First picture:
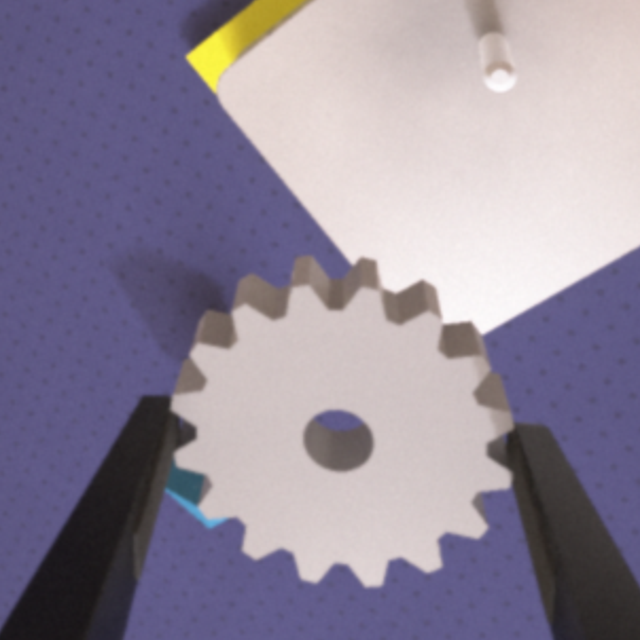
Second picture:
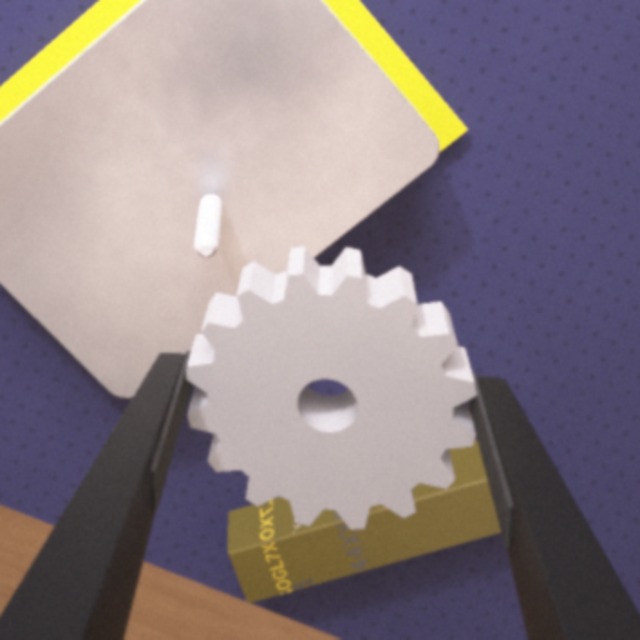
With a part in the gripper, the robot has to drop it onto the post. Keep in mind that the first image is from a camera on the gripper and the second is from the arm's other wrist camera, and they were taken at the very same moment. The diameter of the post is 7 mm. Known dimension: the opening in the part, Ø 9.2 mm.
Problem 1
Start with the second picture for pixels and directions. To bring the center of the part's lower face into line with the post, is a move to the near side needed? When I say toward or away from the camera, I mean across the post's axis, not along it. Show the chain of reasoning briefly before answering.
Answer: The second picture: leading end at (327, 370), post at (206, 249)
The first picture: leading end at (338, 401), post at (500, 77)
Let g be the gap along the axis, d the offset away from the second picture's camera, and s the offset to the right in the second picture
s ≈ 25.1 mm
In the second picture it looks 16.5 mm out along the axis: 0.51 g + 0.85 d - 0.1 s = 16.5
In the first picture it looks 40.6 mm out along the axis: 0.31 g - 0.92 d - 0.22 s = 40.6
Solving: g = 77.4 mm, d = -24.1 mm
Answer: no
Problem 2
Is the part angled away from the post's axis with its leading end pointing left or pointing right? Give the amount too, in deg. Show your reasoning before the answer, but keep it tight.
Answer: Leading end at (327, 370)
10 mm back along its center line: (327, 419)
If it were straight, that would be at (335, 419)
The difference has a component of 8.4 px left
At about 6.71 px/mm, that's 8.4 / 6.71 = 1.3 mm
Its back end leans asin(1.3 / 10) = 7° that way, so its leading end points right
Answer: right, 7°
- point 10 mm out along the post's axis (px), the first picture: (503, 92)
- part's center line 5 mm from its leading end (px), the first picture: (338, 428)
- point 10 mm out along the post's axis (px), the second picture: (203, 269)
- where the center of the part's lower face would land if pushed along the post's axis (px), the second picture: (294, 169)
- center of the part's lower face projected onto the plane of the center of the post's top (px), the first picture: (383, 168)
